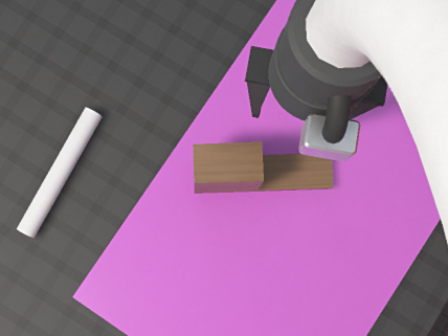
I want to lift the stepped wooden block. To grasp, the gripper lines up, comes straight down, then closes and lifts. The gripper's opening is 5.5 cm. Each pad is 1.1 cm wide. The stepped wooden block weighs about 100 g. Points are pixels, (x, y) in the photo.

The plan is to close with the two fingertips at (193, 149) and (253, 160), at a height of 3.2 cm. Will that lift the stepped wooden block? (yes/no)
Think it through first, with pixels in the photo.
Way in: a finger hits the stepped wooden block at (259, 146).
Answer: no
